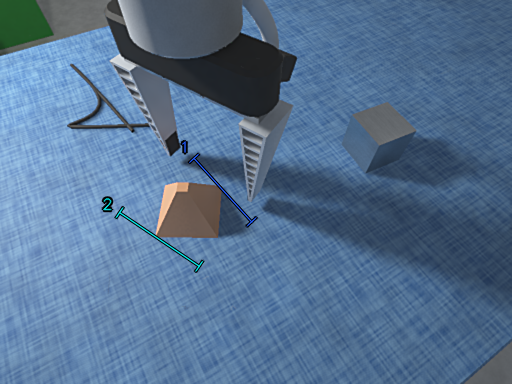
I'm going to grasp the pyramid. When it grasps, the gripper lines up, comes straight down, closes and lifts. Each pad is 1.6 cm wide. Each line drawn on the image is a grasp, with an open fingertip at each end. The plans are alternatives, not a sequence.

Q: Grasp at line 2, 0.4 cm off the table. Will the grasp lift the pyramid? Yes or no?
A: No

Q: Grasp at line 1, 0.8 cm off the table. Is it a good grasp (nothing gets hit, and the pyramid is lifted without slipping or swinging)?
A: No.

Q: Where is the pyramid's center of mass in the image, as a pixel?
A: [188, 204]
